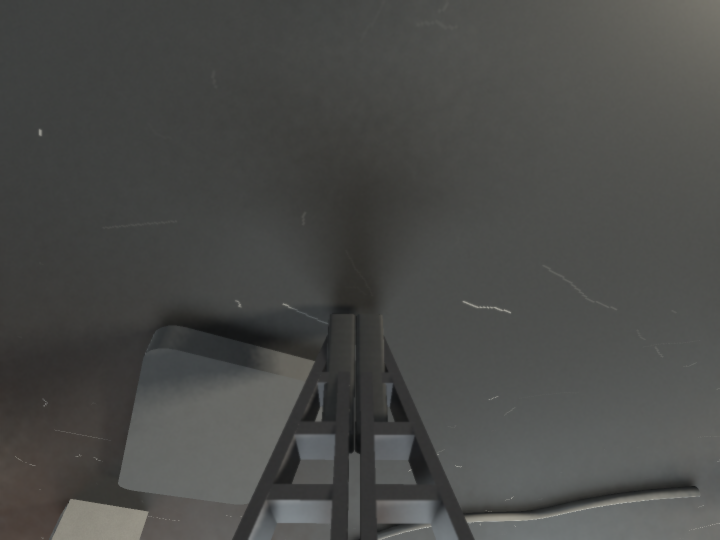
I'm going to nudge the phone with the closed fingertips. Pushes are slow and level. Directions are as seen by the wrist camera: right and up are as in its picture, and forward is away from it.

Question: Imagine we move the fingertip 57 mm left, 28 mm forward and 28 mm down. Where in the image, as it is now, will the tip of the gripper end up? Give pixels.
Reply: (208, 389)

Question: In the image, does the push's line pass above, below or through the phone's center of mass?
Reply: Above it

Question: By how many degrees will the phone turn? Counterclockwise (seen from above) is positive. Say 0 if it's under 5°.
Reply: 13
